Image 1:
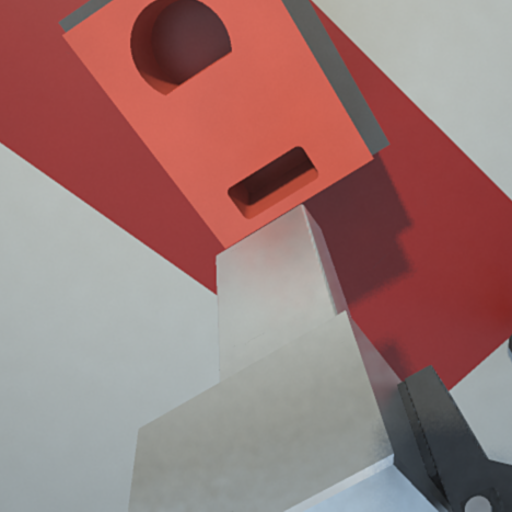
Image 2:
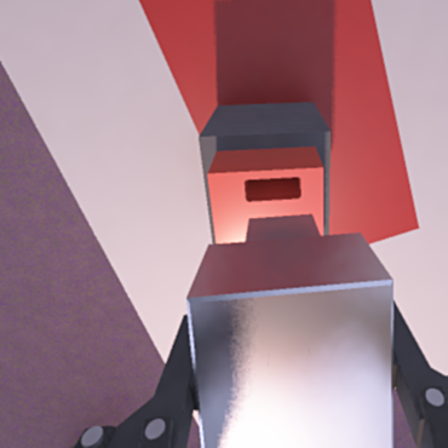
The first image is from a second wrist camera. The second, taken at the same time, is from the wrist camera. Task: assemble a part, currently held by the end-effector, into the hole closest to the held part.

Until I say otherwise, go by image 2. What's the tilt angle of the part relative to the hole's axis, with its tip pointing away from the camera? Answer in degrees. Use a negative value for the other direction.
11.7

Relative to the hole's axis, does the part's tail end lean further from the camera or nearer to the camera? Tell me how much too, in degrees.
Nearer, 11.7 degrees

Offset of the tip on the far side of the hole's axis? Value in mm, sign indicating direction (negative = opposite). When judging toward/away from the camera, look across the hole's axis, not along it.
-4

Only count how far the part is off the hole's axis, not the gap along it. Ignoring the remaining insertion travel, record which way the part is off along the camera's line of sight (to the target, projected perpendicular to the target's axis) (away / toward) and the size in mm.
Toward, 4 mm
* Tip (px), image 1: [269, 243]
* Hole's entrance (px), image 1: [273, 183]
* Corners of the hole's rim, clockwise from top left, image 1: [224, 190], [300, 143], [321, 176], [247, 221]
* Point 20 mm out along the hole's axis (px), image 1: [273, 196]
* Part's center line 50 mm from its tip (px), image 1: [284, 330]
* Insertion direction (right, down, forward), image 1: [-0.09, -0.36, 0.93]
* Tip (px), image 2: [281, 227]
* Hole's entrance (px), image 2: [273, 189]
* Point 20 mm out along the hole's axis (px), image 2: [273, 201]
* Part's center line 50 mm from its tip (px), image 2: [285, 264]
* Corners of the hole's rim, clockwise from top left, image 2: [243, 179], [300, 176], [301, 198], [245, 202]
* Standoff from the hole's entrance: 63 mm
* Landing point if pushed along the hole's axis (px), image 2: [278, 185]
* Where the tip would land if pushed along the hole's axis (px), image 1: [269, 193]

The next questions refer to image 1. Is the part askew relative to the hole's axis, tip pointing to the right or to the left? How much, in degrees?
Left, 6.1 degrees
